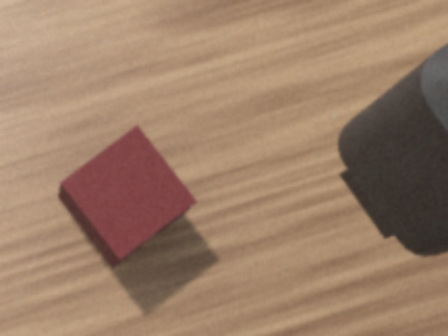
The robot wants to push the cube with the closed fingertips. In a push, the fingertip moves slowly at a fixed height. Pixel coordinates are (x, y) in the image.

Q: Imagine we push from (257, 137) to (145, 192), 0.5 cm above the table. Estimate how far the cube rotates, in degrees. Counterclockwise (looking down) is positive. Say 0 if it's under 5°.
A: 0
